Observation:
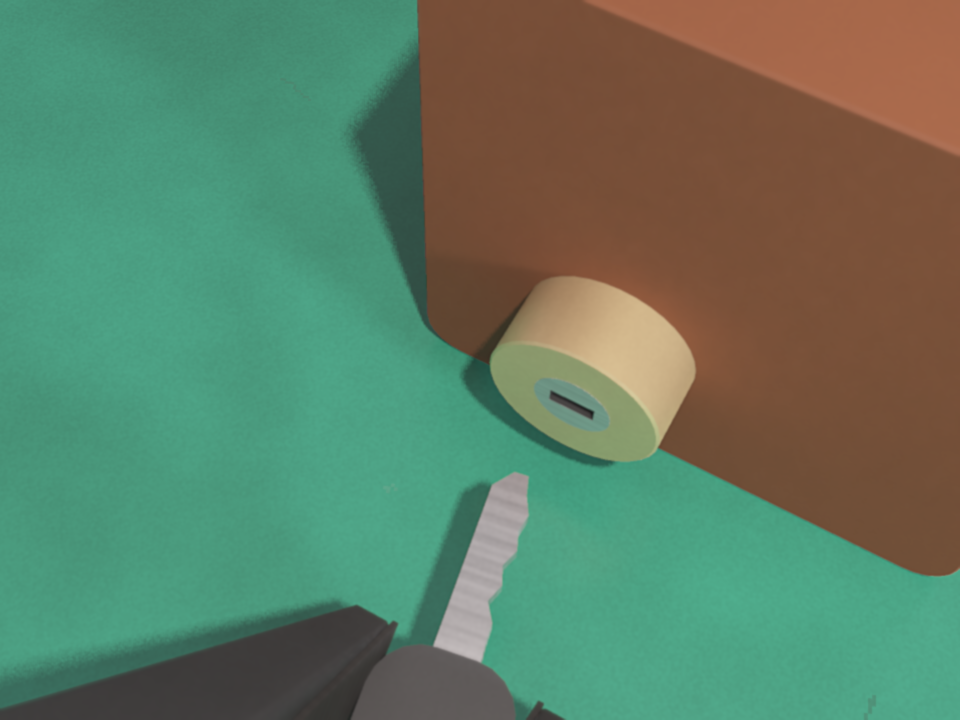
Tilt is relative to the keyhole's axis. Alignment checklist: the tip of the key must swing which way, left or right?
right

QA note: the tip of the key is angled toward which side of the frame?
Left

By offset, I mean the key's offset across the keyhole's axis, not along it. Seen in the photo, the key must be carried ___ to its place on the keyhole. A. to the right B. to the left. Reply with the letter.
A

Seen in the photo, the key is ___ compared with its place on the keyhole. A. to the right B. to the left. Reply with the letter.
B

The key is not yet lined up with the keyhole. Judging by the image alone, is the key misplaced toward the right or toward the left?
Toward the left

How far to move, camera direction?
1 mm away from the camera.

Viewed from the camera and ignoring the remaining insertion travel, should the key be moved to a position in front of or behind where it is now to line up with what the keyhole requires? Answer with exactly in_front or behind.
behind
